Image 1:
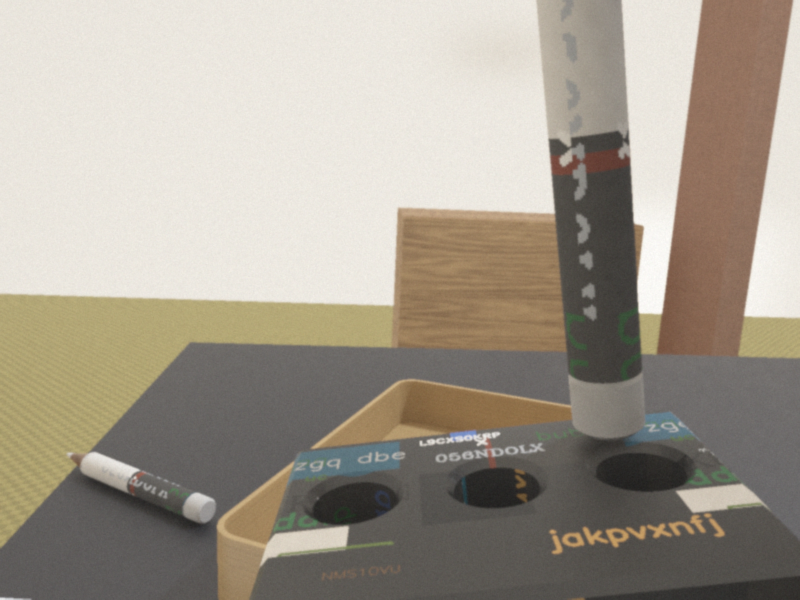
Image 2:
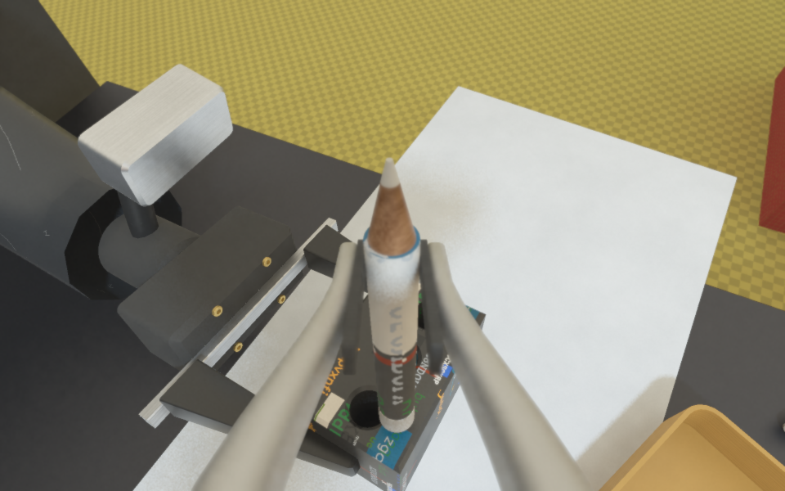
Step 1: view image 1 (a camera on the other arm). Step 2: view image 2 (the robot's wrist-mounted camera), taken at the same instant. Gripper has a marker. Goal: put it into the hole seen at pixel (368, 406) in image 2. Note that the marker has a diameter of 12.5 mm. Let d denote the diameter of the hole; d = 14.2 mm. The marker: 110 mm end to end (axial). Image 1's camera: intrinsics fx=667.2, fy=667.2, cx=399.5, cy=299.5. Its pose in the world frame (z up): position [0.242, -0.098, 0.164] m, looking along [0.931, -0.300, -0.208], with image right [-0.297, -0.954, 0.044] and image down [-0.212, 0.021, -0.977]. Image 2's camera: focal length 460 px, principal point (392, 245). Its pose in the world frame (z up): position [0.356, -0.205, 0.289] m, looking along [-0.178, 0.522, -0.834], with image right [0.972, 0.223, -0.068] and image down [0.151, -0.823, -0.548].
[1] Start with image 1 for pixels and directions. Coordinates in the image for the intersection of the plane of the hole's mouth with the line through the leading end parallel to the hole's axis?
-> (609, 436)
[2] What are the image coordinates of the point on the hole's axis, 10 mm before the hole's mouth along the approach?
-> (638, 408)
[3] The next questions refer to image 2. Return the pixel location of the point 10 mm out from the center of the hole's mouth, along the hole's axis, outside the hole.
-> (366, 395)
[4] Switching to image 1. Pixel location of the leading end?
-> (608, 426)
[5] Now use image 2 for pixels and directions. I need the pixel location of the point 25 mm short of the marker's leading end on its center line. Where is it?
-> (395, 382)
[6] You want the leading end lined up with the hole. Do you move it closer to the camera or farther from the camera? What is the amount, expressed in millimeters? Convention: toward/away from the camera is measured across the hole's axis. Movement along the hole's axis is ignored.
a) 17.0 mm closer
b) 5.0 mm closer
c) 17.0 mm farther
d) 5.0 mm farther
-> d
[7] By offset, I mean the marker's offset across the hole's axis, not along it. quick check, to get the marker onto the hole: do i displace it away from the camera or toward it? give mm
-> away from the camera, 5.0 mm
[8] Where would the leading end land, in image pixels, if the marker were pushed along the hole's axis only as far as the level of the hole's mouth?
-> (396, 418)
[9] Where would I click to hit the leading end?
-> (396, 416)
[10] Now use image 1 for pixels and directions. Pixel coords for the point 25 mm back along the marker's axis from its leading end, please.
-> (599, 292)
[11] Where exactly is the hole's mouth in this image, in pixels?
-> (640, 464)
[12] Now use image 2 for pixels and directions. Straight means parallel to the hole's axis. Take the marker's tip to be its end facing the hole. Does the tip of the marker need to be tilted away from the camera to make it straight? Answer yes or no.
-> yes
